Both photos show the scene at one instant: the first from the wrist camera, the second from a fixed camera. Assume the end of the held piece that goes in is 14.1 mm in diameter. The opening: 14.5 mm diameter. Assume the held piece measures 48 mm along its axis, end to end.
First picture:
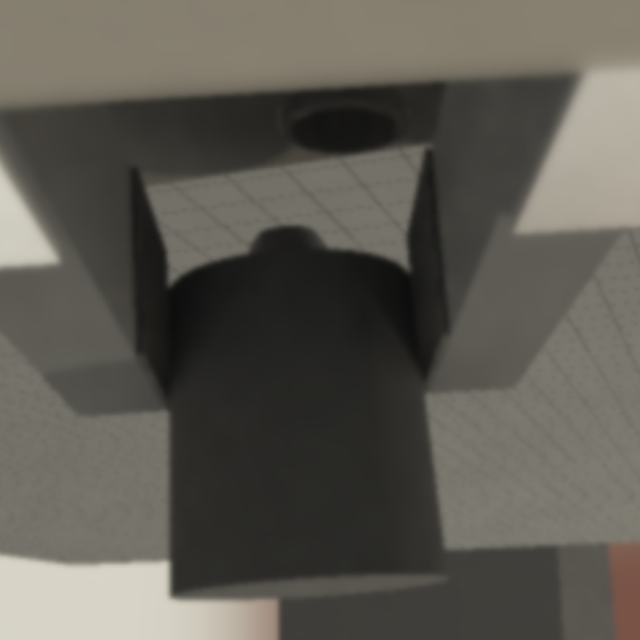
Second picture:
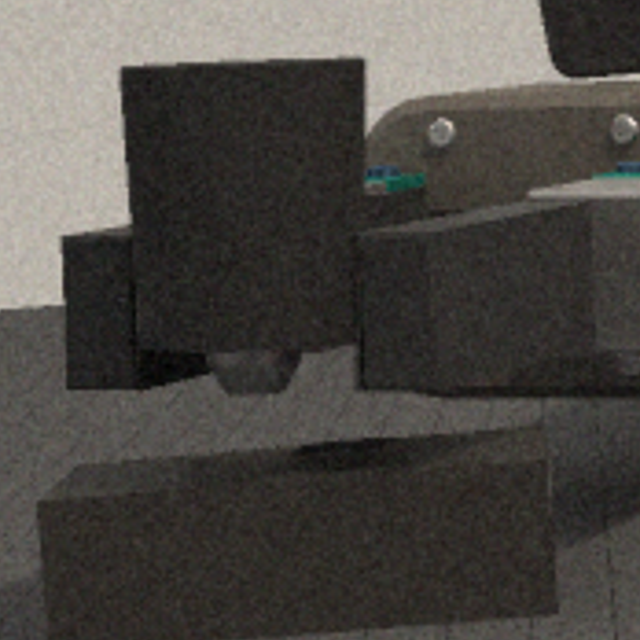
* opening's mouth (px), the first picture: (344, 131)
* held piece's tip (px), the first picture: (286, 235)
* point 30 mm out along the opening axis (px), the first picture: (349, 351)
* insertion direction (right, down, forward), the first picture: [-0.01, -0.96, 0.28]
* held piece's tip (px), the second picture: (255, 392)
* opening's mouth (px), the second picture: (346, 444)
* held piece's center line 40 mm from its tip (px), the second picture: (244, 120)
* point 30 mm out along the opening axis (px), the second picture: (329, 244)
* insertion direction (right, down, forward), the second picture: [0.09, 1.00, 0.02]
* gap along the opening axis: 9.8 mm
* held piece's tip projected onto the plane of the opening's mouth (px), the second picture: (261, 458)
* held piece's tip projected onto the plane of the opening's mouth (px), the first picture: (286, 170)

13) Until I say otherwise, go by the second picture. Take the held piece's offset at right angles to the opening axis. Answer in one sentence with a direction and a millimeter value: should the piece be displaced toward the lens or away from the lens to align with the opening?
It should be displaced 9.1 mm away from the lens.

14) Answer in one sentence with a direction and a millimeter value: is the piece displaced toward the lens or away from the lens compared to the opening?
It is displaced 9.1 mm toward the lens.

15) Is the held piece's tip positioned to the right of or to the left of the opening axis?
left

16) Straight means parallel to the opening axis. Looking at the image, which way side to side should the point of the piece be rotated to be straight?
Right

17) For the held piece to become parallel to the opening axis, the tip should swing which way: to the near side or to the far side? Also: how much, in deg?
near side, 1 degree

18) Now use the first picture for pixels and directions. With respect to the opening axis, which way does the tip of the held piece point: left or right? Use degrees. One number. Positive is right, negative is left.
-3

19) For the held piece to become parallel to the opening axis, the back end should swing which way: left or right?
left
